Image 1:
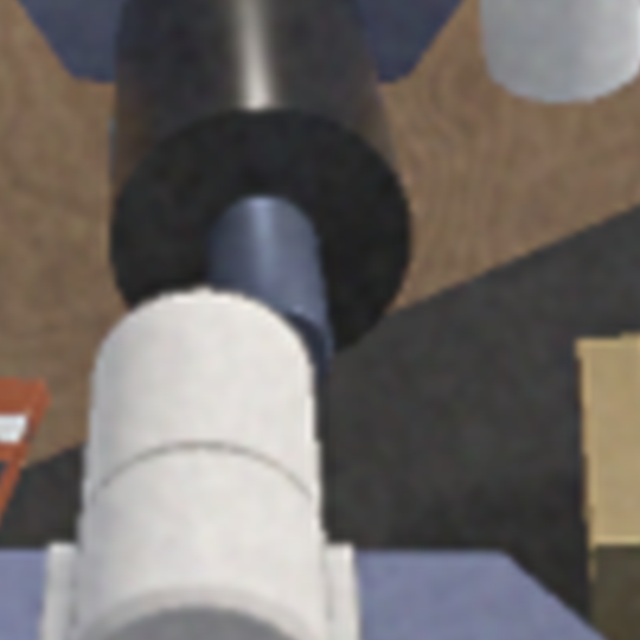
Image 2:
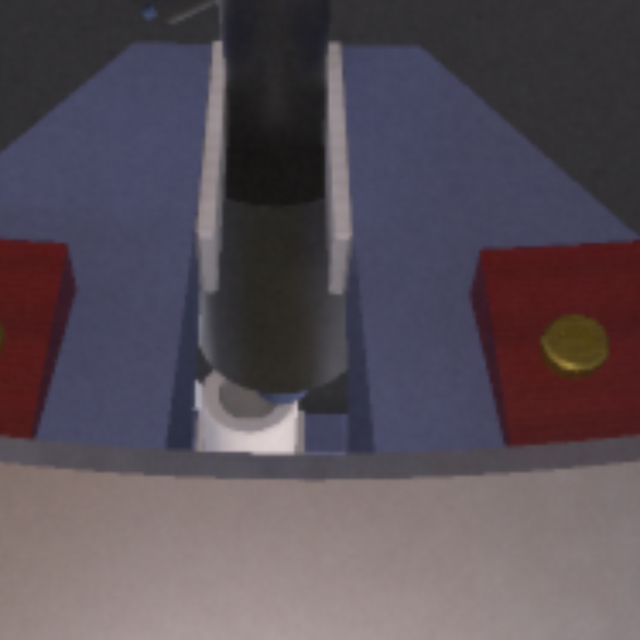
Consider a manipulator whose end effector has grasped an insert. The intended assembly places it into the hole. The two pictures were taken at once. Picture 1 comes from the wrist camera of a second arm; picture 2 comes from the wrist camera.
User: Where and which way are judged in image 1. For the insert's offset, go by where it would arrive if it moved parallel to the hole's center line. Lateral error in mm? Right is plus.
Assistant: 3.8 mm
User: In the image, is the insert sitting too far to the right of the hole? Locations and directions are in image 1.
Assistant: Yes
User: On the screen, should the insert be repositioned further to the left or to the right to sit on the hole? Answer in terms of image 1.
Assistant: It should be repositioned further to the left.
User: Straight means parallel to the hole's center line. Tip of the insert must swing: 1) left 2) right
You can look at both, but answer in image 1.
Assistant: 1
